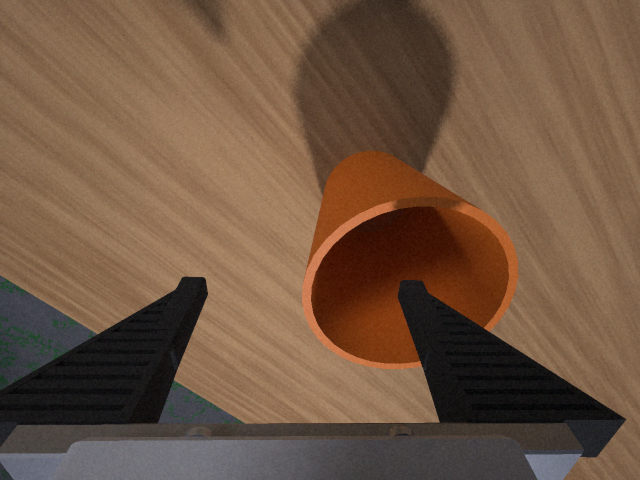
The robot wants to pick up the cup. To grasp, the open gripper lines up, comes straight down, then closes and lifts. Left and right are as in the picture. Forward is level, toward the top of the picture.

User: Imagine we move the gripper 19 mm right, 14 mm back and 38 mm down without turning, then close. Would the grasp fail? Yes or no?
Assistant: No

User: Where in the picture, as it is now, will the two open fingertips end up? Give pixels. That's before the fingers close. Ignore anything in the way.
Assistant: [277, 259] and [417, 261]

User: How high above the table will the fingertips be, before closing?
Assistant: 82 mm

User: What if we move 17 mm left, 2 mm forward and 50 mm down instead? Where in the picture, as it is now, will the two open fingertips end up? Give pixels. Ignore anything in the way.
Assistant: [197, 213] and [336, 217]

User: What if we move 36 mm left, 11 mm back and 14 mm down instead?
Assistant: [124, 288] and [292, 291]

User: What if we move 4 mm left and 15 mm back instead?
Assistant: [203, 322] and [383, 323]

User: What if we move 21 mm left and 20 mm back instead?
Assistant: [157, 334] and [334, 335]
